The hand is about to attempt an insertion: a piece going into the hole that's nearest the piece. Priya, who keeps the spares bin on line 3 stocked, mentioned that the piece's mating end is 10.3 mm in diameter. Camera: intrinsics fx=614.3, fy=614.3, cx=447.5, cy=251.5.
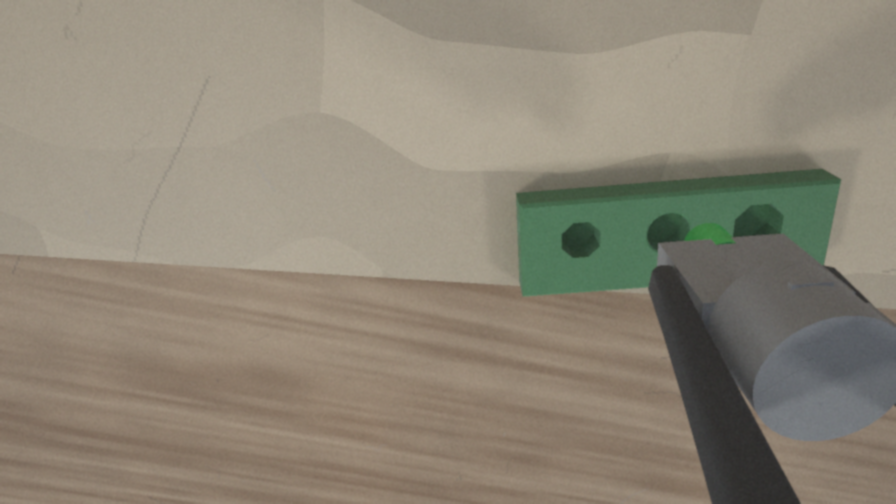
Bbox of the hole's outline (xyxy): [647, 213, 690, 252]
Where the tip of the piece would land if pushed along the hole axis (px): (674, 208)
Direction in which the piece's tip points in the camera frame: [0.00, -0.43, 0.90]
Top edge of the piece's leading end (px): (708, 222)
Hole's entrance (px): (669, 233)
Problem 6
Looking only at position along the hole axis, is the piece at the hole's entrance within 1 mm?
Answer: No
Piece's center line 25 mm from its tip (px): (752, 295)
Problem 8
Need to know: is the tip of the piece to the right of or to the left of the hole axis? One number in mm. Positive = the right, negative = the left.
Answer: 0.3
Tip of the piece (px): (704, 242)
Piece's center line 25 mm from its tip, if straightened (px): (752, 295)
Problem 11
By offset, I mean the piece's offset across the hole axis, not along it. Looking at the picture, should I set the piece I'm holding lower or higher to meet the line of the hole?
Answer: lower
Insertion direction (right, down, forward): [0.00, -0.43, 0.90]
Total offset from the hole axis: 7.2 mm
